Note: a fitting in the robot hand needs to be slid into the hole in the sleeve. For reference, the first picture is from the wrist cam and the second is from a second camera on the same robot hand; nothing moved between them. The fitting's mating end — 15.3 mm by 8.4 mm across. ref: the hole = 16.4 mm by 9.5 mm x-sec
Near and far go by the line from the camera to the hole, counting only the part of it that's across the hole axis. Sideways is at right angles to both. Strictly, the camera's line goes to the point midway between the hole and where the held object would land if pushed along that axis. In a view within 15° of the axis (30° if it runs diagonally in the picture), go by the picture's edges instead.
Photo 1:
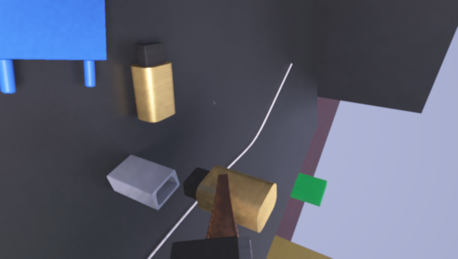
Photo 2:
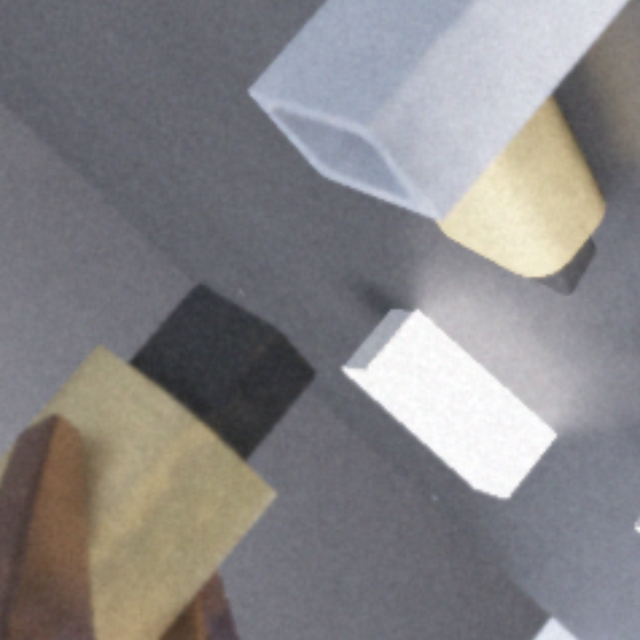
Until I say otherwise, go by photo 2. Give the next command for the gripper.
Shift the fitting 4.7 mm left and 9.5 mm toward the camera. Then slide it straight in.
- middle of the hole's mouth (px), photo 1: (166, 189)
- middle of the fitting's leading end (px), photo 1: (191, 179)
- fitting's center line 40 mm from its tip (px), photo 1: (263, 206)
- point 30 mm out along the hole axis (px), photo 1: (212, 208)
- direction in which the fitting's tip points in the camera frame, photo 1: [-0.87, -0.21, 0.44]
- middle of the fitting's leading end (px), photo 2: (260, 328)
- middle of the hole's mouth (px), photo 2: (341, 153)
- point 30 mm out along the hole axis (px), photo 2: (122, 409)
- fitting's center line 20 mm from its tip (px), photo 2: (120, 493)
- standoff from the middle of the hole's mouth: 15.6 mm
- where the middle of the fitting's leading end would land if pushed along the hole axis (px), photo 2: (365, 204)
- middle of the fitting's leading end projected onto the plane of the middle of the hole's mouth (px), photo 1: (168, 171)
